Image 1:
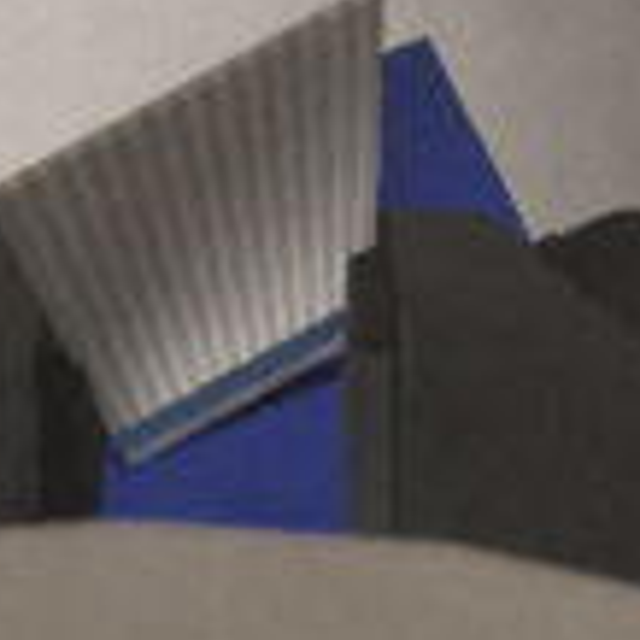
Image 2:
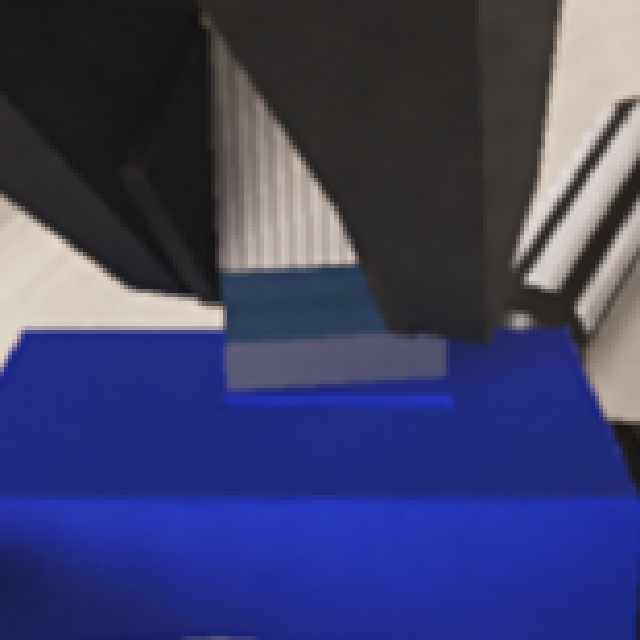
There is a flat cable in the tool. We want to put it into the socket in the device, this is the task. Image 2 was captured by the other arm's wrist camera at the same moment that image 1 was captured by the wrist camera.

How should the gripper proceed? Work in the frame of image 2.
Turn the flat cable 5° clockwise, as seen from its tail end. Then push it straight in.
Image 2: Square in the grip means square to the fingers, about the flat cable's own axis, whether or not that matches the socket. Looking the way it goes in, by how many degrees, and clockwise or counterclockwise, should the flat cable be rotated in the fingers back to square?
It should be rotated 29° clockwise back to square.
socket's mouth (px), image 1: (249, 401)
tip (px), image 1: (248, 392)
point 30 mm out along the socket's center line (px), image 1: (238, 268)
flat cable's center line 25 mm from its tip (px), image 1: (228, 296)
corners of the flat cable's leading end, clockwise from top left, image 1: (122, 453), (365, 318), (372, 331), (129, 467)
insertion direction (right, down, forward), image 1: [0.02, 0.37, 0.93]
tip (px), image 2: (336, 381)
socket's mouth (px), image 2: (336, 402)
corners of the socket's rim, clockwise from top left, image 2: (224, 398), (448, 398), (449, 405), (223, 405)
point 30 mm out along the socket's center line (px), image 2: (337, 28)
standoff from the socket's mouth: 1.7 mm
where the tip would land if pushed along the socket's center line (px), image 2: (336, 401)
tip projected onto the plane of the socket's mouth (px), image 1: (248, 398)
